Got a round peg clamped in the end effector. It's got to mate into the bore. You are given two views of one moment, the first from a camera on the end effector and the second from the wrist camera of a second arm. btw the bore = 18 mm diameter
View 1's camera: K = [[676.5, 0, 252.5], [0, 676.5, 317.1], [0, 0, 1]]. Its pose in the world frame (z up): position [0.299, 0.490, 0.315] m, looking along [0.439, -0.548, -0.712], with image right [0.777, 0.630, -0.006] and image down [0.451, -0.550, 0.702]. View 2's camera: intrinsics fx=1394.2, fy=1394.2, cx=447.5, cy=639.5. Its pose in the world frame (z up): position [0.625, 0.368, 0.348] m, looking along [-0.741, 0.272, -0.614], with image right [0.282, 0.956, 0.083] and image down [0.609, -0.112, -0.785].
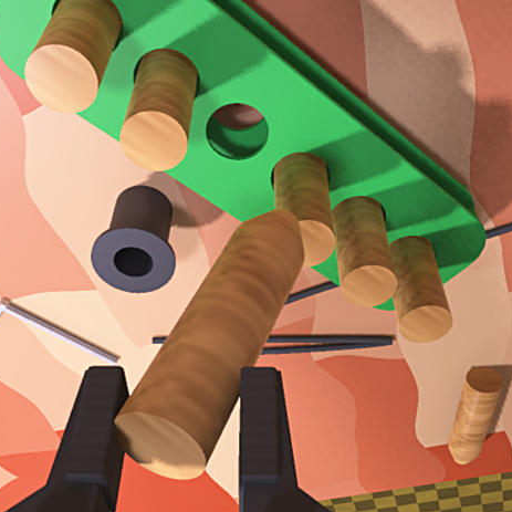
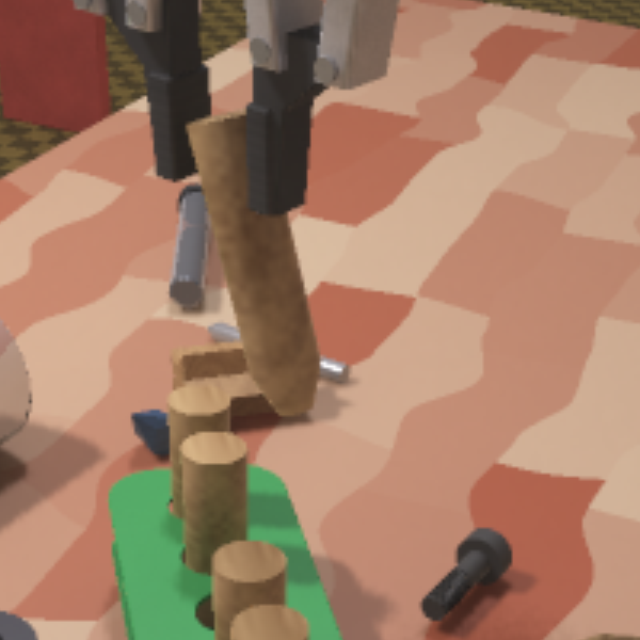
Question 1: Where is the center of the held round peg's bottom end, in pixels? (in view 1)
(282, 224)
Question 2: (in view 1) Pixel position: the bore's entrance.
(237, 132)
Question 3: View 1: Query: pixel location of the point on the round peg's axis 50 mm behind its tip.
(188, 392)
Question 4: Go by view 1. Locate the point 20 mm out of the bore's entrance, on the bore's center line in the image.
(235, 171)
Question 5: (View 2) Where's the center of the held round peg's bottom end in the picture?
(296, 409)
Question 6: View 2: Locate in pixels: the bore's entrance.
(232, 611)
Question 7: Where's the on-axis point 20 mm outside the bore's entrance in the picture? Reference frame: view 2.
(231, 542)
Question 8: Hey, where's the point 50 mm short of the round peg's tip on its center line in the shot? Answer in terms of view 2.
(239, 175)
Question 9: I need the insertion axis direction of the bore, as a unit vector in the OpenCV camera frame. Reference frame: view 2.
[-0.08, 0.79, 0.61]
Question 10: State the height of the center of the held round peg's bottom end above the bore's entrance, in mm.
55 mm
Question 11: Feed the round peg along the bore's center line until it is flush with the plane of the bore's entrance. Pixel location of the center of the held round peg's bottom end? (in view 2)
(292, 611)
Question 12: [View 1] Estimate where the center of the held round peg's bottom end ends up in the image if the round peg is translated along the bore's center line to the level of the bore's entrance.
(277, 102)
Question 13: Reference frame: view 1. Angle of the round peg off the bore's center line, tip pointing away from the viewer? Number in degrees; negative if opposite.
1
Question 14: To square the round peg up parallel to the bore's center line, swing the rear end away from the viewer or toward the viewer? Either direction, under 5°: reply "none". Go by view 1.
none
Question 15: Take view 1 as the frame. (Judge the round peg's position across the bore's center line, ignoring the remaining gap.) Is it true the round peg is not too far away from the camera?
Yes
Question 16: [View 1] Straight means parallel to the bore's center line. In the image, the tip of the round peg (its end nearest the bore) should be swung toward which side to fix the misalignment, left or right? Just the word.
left
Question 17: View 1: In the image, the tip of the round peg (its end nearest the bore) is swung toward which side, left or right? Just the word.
right
